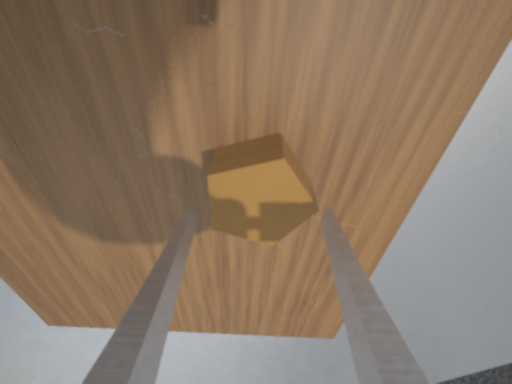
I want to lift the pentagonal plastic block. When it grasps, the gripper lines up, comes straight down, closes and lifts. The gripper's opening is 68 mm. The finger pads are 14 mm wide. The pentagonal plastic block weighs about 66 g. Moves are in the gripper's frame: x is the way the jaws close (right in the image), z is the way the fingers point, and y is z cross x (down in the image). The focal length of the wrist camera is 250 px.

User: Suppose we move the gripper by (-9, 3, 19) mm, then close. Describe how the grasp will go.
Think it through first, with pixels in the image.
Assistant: Open fingertips: (187, 197) and (300, 197)
Their height above the table: 15 mm
Way in: a finger hits the pentagonal plastic block at (304, 204).
Answer: A finger hits the pentagonal plastic block on the way in.

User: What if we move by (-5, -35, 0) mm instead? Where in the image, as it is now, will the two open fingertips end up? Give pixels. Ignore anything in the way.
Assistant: (169, 159) and (322, 158)

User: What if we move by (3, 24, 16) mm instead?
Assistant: (211, 226) and (317, 227)

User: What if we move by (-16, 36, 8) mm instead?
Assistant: (181, 248) and (286, 248)

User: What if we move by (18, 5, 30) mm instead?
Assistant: (233, 189) and (340, 189)

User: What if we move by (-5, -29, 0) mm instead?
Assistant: (172, 169) and (320, 169)
